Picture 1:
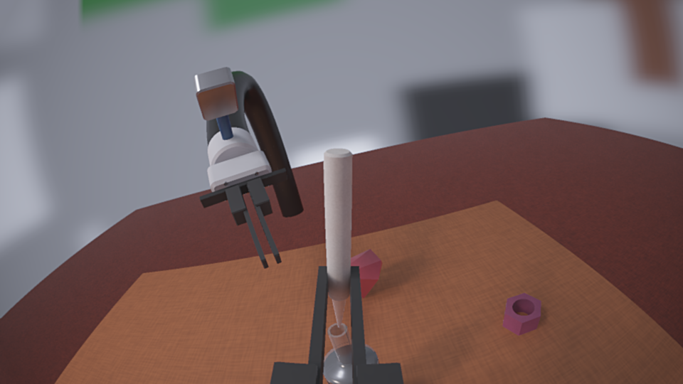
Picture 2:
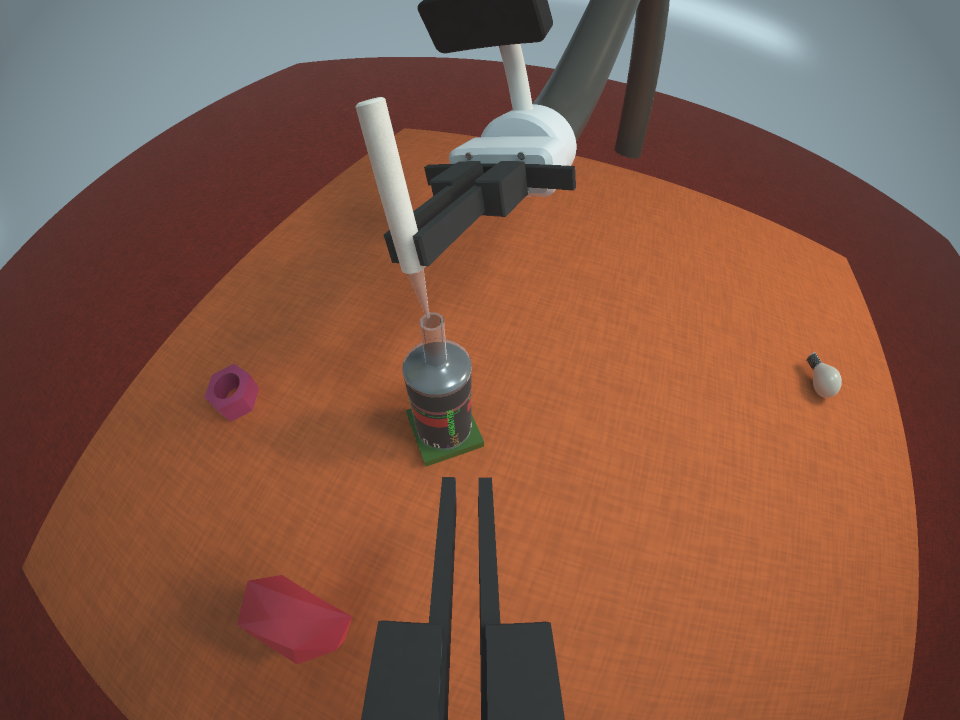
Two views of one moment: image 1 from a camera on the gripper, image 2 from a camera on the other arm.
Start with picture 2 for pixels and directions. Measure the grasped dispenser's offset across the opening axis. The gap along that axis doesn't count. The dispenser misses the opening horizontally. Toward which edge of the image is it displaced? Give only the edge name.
left
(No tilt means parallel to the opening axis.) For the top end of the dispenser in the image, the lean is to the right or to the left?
left
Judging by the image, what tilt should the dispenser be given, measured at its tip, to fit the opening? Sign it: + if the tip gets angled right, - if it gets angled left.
-7.6°
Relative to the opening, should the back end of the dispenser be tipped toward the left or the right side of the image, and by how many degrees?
Toward the right side, 7.6 degrees
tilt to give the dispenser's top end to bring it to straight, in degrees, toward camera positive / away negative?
+10.8°
